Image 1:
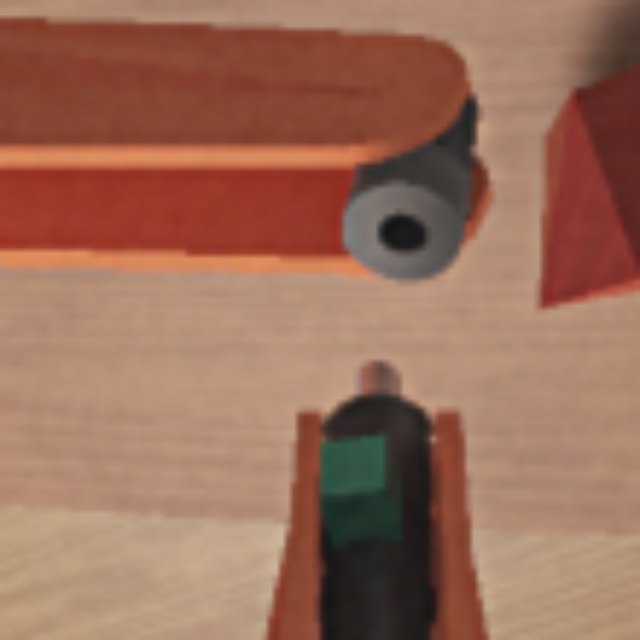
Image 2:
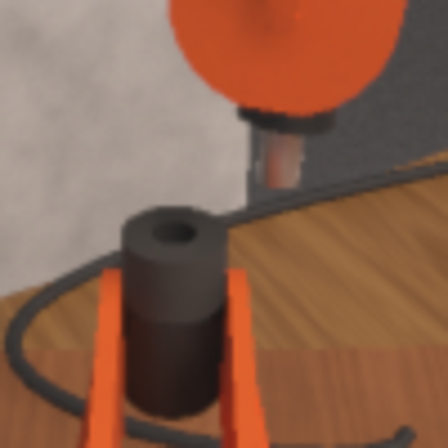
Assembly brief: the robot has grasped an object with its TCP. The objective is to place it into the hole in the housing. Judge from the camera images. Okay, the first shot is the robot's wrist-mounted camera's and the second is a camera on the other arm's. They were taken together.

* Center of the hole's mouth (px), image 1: (402, 234)
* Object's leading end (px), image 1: (378, 375)
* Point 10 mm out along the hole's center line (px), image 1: (391, 295)
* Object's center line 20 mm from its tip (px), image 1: (377, 529)
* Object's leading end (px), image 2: (277, 181)
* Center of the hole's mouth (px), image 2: (174, 233)
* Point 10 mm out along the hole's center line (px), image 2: (175, 157)
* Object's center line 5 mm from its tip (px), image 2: (283, 138)
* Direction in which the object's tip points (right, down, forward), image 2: [-0.07, 0.93, 0.37]
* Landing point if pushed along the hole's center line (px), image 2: (272, 250)
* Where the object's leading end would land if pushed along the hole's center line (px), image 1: (388, 319)

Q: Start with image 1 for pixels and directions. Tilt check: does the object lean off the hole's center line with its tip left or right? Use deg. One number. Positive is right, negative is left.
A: -8

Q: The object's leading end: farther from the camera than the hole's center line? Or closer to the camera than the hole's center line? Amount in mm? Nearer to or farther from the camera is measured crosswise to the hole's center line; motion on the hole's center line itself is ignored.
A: 11.8 mm farther

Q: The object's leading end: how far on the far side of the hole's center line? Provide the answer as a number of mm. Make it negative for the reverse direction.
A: 11.8

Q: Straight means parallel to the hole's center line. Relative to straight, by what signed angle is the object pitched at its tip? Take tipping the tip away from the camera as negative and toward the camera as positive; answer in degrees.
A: +3°

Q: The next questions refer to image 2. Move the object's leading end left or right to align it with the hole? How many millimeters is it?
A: 11.4 mm left
